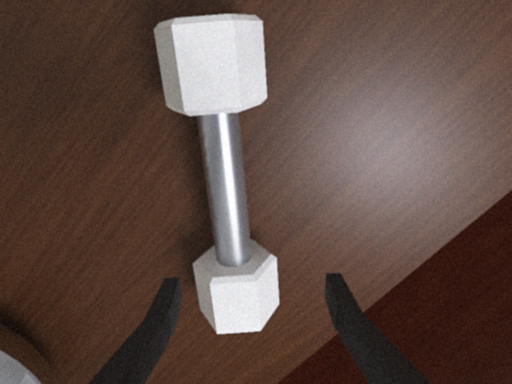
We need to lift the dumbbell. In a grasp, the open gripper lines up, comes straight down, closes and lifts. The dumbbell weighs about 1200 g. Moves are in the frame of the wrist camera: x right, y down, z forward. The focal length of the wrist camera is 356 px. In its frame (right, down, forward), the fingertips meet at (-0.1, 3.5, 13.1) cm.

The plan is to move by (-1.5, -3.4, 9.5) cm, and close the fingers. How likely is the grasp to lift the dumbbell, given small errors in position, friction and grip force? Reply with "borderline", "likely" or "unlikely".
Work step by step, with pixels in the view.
Open fingertips: (188, 194) and (272, 192)
Their height above the table: 2.2 cm
Way in: clear.
The fingers overlap it by 1.4 cm from their tips.
Width at the pads: 2.4 cm
Once gripped, the pads press on it head-on.
Weight: about 1200 g
Center of mass: (226, 188), 0.5 cm horizontally from the middle of where it's gripped
The pads can hold that.
Answer: likely

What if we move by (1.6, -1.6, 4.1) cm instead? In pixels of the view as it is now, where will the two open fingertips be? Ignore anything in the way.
(232, 232) and (343, 229)

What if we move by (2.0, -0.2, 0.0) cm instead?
(236, 284) and (380, 280)
